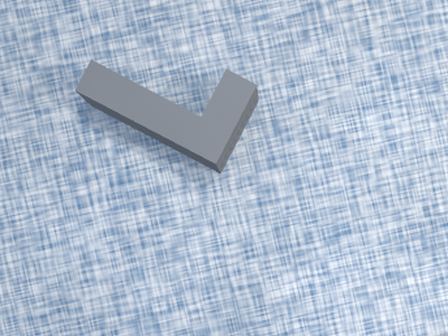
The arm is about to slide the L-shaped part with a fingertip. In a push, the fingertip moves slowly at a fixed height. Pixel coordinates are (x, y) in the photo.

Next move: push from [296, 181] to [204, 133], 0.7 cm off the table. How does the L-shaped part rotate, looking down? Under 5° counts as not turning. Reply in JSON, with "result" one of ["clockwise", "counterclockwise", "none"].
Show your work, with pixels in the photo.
In the photo, it goes mostly left.
The center of mass is at [177, 116].
The push's line passes through the center of mass.
Pushing left, through the center of mass, slides it with almost no turn.
Answer: {"result": "none"}
